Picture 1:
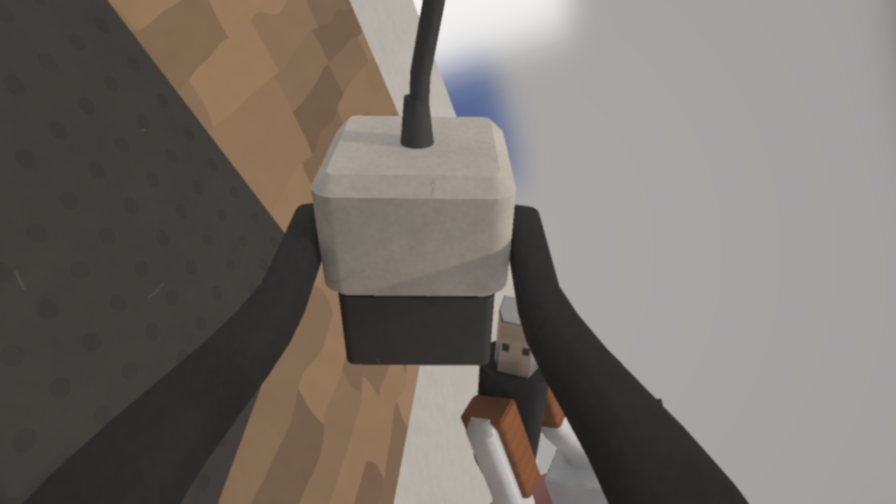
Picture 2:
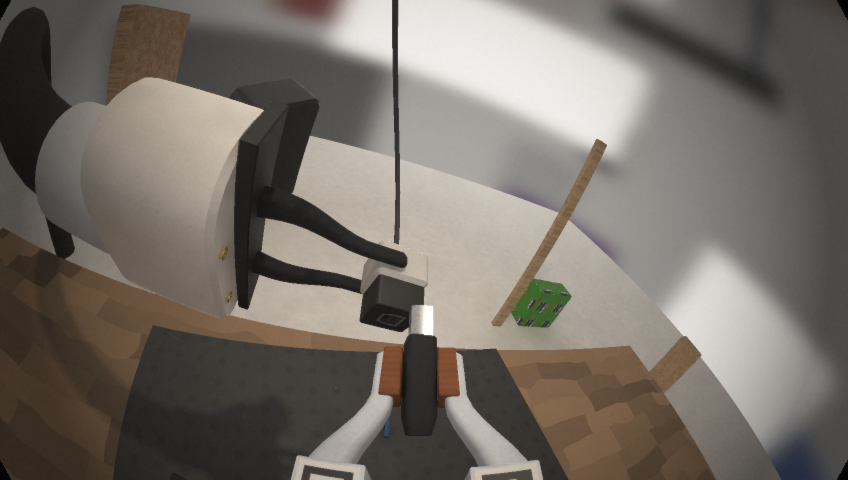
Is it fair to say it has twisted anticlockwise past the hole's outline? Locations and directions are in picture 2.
Yes
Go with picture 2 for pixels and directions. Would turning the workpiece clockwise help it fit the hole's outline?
Yes.
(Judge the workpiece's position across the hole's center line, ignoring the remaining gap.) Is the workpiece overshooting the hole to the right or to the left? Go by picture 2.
right
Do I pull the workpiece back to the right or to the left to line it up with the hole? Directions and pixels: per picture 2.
left
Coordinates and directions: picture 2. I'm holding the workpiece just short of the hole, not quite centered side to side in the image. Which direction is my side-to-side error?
Rightward.
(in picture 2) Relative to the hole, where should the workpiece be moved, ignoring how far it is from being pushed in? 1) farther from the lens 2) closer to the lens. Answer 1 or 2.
1
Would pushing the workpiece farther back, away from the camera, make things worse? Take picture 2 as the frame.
No
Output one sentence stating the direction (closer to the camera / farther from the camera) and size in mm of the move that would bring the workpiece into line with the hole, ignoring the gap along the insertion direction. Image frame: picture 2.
Move it 14 mm farther from the camera.
